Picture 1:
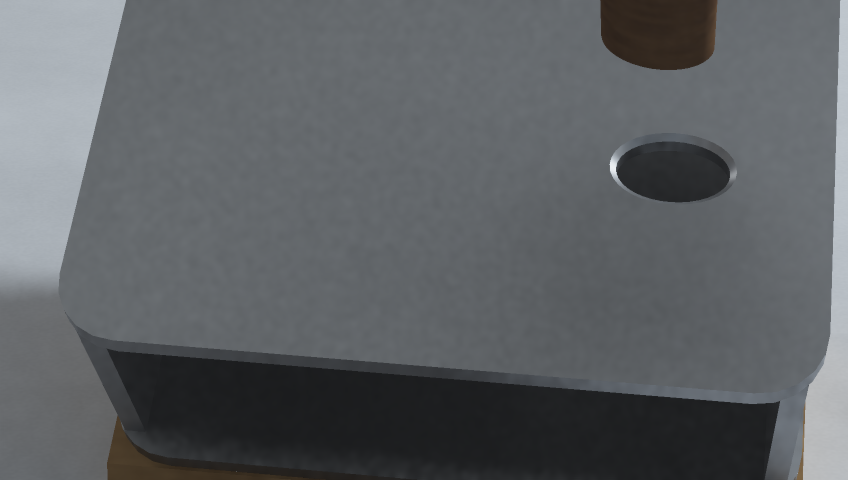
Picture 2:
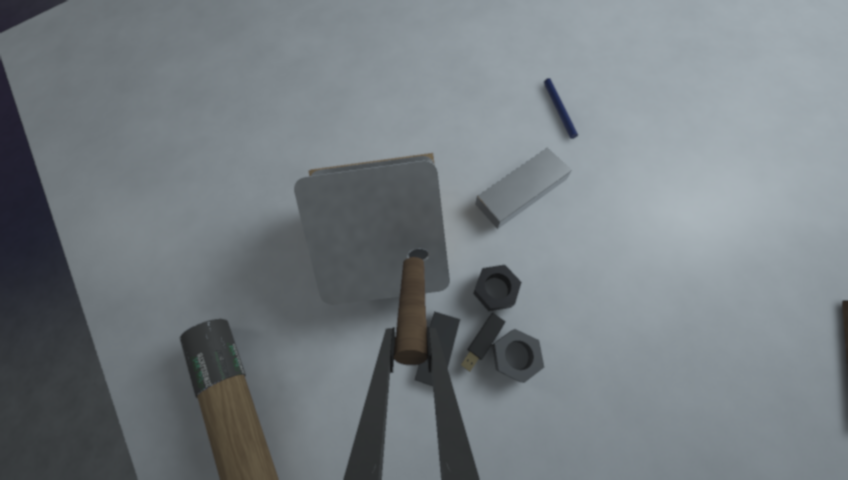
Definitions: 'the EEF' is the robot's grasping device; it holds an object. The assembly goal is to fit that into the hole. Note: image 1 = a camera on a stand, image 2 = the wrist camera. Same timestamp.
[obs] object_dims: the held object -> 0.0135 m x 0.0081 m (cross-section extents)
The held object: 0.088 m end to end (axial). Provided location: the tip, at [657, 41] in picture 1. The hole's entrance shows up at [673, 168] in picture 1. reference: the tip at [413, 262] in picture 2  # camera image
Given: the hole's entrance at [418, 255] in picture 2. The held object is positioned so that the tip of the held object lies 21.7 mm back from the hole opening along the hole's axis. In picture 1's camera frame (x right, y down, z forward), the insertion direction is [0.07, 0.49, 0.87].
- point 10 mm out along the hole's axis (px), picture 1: [676, 125]
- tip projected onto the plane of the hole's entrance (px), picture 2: [413, 250]

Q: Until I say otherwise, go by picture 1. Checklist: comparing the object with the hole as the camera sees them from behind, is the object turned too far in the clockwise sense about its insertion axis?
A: Yes

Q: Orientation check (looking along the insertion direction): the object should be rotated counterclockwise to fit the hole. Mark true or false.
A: True
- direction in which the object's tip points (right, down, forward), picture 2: [0.01, -0.33, 0.94]
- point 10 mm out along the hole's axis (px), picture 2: [418, 260]
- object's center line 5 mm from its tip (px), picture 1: [658, 17]
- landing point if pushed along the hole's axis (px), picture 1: [652, 140]
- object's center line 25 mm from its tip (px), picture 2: [412, 281]

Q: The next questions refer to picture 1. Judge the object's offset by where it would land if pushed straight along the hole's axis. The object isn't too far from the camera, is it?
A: Yes, it is.

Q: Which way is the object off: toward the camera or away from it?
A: Away from the camera, 4 mm.
